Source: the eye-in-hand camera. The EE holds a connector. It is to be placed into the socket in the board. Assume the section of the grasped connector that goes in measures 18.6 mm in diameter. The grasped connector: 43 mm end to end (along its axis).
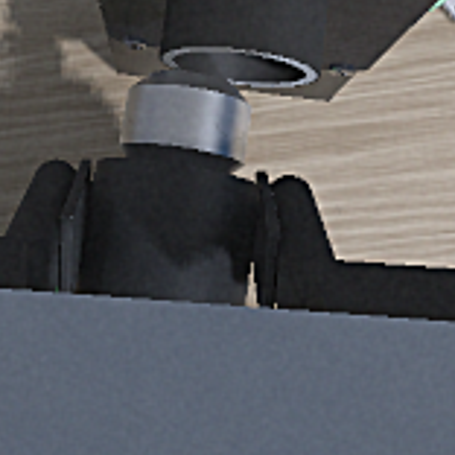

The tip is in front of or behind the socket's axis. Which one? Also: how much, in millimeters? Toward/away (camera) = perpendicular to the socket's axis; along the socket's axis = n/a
Behind, 4.5 mm

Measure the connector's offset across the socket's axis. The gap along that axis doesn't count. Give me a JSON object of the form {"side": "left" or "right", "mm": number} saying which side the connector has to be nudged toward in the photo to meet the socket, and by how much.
{"side": "right", "mm": 6.4}

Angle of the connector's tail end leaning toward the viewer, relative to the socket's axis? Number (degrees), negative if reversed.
1

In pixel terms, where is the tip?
(192, 82)

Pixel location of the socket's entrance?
(238, 68)

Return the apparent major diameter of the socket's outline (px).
134 px

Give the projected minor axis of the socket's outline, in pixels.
29 px

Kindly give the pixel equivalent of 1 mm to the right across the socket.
7.0

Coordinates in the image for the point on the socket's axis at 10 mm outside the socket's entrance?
(230, 136)

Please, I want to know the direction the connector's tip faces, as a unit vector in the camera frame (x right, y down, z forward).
[0.16, -0.96, 0.21]

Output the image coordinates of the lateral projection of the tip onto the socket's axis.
(236, 81)

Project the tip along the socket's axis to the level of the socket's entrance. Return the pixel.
(194, 69)

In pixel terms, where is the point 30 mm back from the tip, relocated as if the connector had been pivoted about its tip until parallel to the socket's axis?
(165, 286)

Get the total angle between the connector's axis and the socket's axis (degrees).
2 deg
